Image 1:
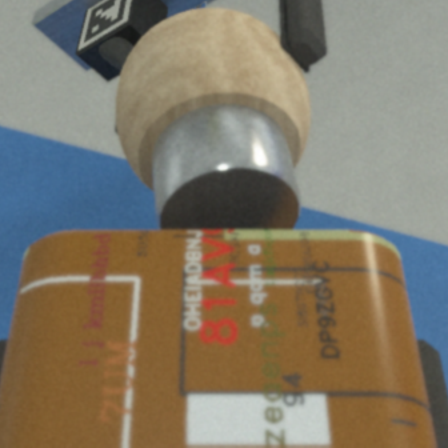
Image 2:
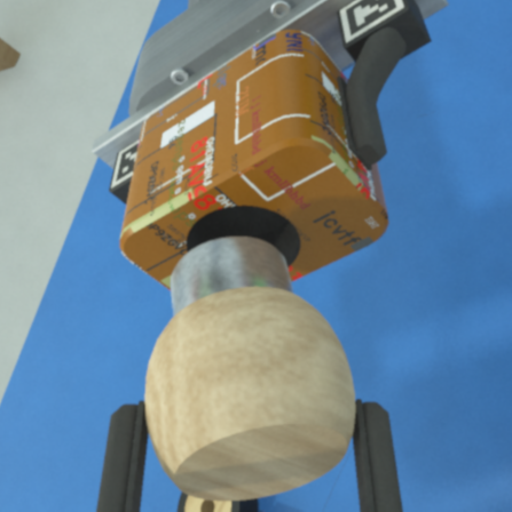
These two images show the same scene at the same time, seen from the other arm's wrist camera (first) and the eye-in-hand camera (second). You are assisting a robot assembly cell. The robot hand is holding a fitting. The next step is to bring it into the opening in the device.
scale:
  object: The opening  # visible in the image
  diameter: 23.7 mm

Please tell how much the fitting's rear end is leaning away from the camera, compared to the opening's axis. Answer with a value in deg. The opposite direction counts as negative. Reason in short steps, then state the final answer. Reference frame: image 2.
If it were straight, the fitting would be seen about 51° from end-on
It's seen about 53° from end-on
Its rear end leans 53 - 51 = 2° further from the camera, so its leading end points nearer to the camera
Answer: 2

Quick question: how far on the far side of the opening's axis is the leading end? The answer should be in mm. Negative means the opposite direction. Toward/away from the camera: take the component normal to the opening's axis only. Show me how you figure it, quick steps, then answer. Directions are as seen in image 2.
Image 2: leading end at (228, 272), opening at (243, 245)
Image 1: leading end at (230, 217), opening at (230, 292)
Let g be the gap along the axis, d the offset away from image 2's camera, and s the offset to the right in image 2
s ≈ -2.8 mm
In image 2 it looks 5.2 mm out along the axis: 0.75 g + 0.66 d + 0.01 s = 5.2
In image 1 it looks 10.9 mm out along the axis: 0.88 g - 0.37 d - 0.29 s = 10.9
Solving: g = 10.0 mm, d = -3.5 mm
Answer: -3.5

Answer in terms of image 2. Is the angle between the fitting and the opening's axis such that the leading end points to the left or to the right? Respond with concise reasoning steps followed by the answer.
Leading end at (228, 272)
30 mm back along its center line: (254, 419)
If it were straight, that would be at (223, 419)
The difference has a component of 30.9 px to the right
At about 6.23 px/mm, that's 30.9 / 6.23 = 5.0 mm
Its rear end leans asin(5.0 / 30) = 10° that way, so its leading end points to the left
Answer: Left

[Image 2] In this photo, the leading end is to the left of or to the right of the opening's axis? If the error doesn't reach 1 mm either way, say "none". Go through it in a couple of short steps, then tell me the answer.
Leading end at (228, 272), opening at (243, 245)
Gap along the axis ≈ 10.0 mm
Pushed straight in, it lands at (230, 234)
Its miss has a component of 13.8 px to the left
Scale that way ≈ 4.88 px/mm
Offset = 13.8 / 4.88 = 2.8 mm
Answer: Left
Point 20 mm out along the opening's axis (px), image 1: (228, 181)
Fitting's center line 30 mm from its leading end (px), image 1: (209, 92)
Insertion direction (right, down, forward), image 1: [0.00, 0.71, -0.70]
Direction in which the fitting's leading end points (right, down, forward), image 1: [0.10, 0.61, -0.79]
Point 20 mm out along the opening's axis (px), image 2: (242, 326)
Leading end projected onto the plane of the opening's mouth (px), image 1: (231, 277)

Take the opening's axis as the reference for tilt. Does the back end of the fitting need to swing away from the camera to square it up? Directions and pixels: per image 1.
No

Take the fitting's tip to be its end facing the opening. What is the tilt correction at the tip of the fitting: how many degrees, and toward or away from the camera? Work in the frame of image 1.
8° away from the camera

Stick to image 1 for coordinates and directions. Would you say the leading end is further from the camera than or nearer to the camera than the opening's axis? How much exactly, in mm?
Nearer, 4.4 mm
